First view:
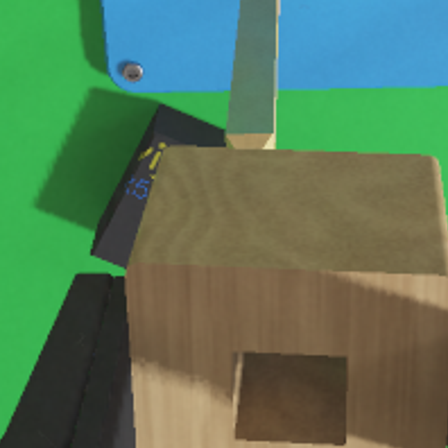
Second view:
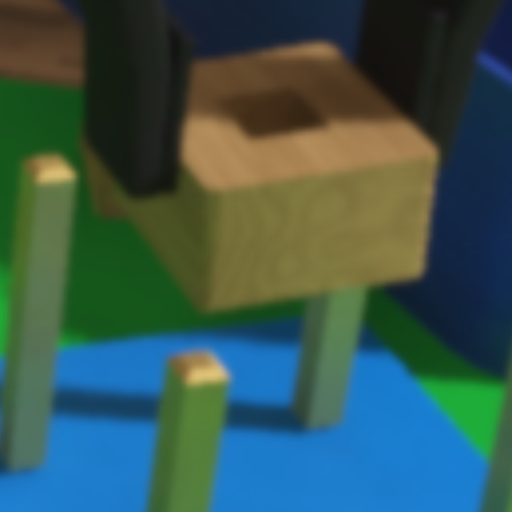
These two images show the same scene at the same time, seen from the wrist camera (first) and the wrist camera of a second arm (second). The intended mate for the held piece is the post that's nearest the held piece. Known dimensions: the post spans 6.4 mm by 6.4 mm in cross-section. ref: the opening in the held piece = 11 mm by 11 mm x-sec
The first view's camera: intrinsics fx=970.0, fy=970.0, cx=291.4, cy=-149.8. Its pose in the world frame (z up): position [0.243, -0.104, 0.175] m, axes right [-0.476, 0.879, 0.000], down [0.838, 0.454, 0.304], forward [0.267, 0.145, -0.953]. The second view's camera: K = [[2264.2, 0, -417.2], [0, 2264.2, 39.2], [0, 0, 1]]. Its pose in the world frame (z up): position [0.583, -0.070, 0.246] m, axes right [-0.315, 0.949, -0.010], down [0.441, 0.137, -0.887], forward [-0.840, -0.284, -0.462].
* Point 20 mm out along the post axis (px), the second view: x=216, y=236

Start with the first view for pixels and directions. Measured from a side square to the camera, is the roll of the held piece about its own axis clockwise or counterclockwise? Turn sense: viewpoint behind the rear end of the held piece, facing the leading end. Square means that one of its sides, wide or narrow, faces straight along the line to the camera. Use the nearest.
Counterclockwise
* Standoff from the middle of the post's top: 19.7 mm

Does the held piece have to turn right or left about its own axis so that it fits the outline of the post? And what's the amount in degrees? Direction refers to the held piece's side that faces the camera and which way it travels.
Left, 1°
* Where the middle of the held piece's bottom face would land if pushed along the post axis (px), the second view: x=242, y=354
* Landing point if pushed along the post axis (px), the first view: x=298, y=158
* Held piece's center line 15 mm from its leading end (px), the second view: x=269, y=135
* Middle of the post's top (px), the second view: x=198, y=360
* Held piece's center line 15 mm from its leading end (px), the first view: x=291, y=370
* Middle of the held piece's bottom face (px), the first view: x=299, y=263
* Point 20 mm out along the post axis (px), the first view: x=242, y=266
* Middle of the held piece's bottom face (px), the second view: x=261, y=232
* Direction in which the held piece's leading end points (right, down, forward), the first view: [0.06, -0.31, 0.95]

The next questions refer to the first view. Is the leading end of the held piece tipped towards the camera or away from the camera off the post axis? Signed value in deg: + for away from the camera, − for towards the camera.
0
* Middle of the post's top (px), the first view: x=249, y=160
